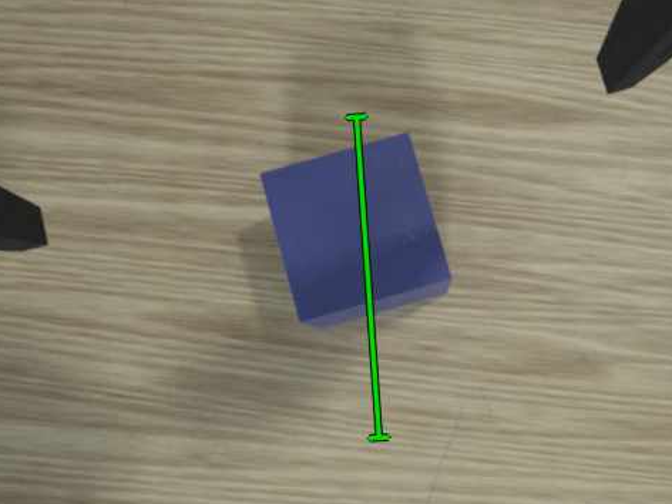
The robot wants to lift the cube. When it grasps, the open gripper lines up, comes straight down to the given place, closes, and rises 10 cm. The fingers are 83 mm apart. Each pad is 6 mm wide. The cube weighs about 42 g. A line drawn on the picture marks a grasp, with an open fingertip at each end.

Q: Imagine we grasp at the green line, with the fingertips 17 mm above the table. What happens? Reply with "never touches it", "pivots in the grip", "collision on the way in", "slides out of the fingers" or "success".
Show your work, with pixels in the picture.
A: Open fingertips: (356, 117) and (379, 437)
Way in: clear.
The fingers overlap it by 19 mm from their tips.
Width at the pads: 37 mm
Once gripped, the pads press on it about 5° from head-on.
Weight: about 42 g
Center of mass: (361, 238), 1 mm horizontally from the middle of where it's gripped
The pads can hold that.
Answer: success
